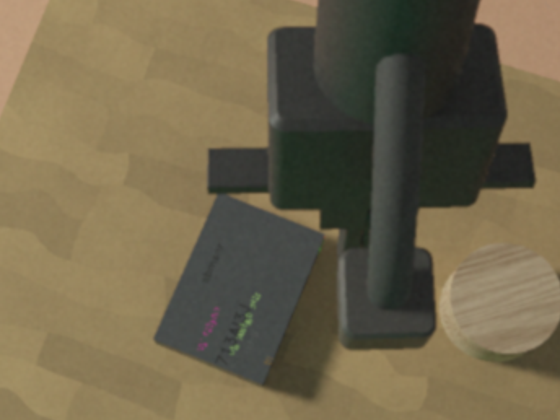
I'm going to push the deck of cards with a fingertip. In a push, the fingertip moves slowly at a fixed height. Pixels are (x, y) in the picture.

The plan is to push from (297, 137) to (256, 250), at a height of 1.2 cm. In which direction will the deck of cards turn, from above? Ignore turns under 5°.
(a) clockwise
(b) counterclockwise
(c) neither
c
